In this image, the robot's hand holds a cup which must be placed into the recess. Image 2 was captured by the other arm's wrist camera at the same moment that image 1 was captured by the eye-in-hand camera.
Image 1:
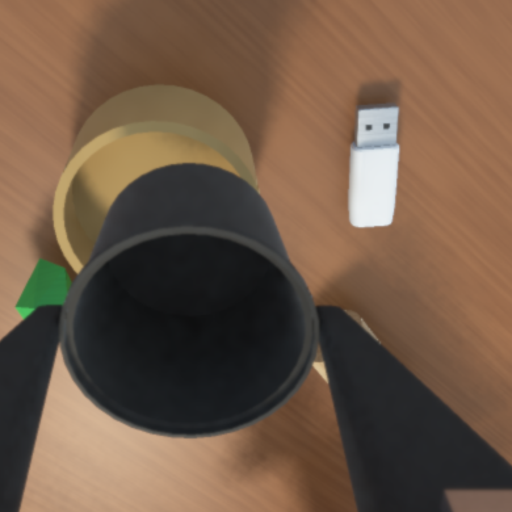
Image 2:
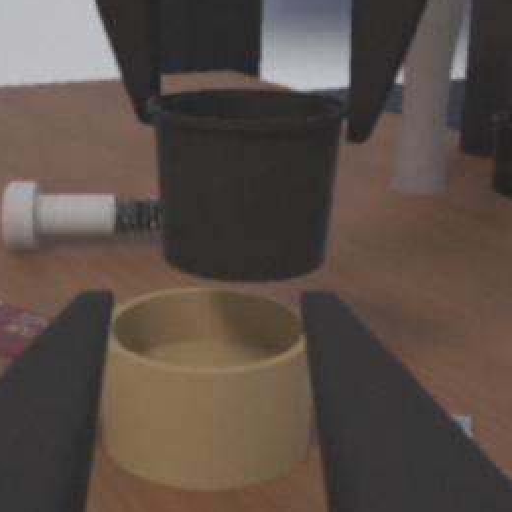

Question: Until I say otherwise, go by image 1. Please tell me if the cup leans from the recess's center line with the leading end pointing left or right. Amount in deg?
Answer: 0 deg
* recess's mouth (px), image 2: x=207, y=325

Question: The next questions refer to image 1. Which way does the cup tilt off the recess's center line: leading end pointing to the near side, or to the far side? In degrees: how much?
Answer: 0 deg
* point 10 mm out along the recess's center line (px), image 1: x=156, y=238
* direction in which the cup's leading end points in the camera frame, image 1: [-0.01, -0.50, 0.87]
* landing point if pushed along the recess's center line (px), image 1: x=189, y=208
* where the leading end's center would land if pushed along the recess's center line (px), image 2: x=242, y=324
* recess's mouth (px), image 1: x=158, y=222
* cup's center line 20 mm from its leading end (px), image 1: x=189, y=286
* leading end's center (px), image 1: x=189, y=244
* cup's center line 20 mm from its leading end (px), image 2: x=245, y=182

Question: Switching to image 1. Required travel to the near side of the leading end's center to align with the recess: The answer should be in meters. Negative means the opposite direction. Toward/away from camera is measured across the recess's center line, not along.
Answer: -0.005
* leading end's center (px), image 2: x=244, y=254
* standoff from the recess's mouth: 0.021 m
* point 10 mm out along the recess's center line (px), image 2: x=208, y=292
